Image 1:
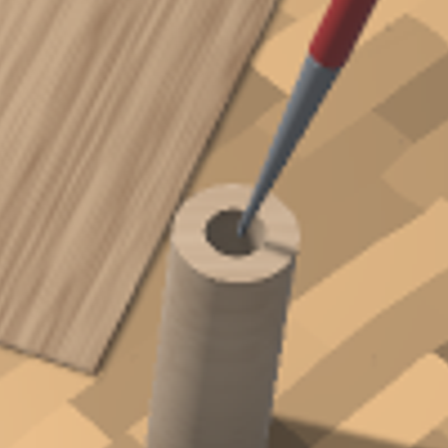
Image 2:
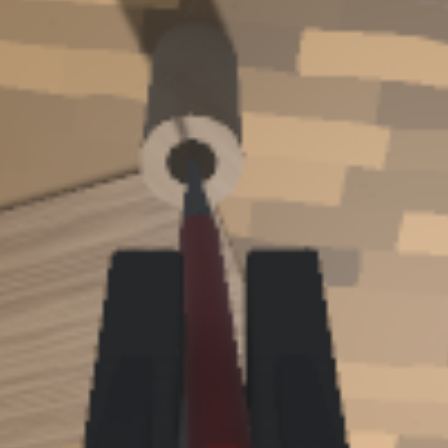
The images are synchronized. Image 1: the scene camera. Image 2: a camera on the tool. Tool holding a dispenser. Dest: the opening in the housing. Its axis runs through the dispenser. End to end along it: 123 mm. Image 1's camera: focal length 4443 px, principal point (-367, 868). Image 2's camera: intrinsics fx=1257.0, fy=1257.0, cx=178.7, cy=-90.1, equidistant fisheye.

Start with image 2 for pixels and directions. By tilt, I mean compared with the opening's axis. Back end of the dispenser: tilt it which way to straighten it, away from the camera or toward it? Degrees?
Away from the camera, 13°
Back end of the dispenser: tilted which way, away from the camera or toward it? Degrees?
Toward the camera, 13°
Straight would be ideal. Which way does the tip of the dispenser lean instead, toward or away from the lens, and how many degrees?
Away from the lens, 13°
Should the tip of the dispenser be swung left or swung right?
It should be swung right.
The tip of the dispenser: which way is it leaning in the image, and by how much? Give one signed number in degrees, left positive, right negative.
2°
